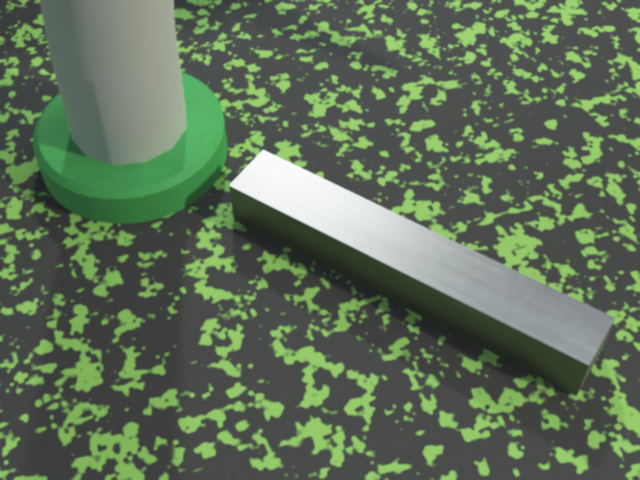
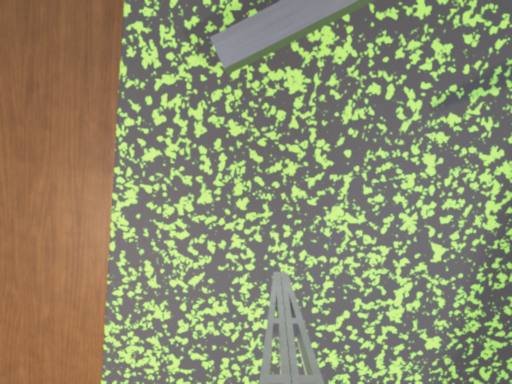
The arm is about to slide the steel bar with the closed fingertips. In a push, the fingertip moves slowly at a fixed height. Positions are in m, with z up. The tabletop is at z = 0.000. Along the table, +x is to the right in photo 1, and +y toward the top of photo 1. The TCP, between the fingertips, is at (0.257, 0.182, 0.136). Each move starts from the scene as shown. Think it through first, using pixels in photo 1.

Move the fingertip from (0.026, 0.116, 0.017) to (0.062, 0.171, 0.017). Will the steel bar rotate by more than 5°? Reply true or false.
Center of mass: (408, 264)
Path: (241, 265) to (327, 168)
Looking along the push, its line passes 0.057 m left of the center of mass.
Pushing on the left turns it clockwise.
Answer: true

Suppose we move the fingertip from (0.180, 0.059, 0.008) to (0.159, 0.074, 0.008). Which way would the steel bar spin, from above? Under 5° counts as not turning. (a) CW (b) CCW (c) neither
Center of mass: (408, 264)
Path: (634, 392) to (572, 358)
Looking along the push, its line passes 0.001 m right of the center of mass.
That leaves almost no lever to turn it.
Answer: c

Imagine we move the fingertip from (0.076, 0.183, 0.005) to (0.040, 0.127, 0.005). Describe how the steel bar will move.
Center of mass: (408, 264)
Path: (357, 166) to (276, 260)
Looking along the push, its line passes 0.052 m right of the center of mass.
Pushing on the right turns it counterclockwise.
Answer: It slides, and turns counterclockwise by about 25° (seen from above).

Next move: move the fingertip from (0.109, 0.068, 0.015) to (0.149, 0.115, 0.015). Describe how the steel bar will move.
Center of mass: (408, 264)
Path: (449, 365) to (536, 267)
Looking along the push, its line passes 0.043 m right of the center of mass.
Pushing on the right turns it counterclockwise.
Answer: It slides, and turns counterclockwise by about 25° (seen from above).
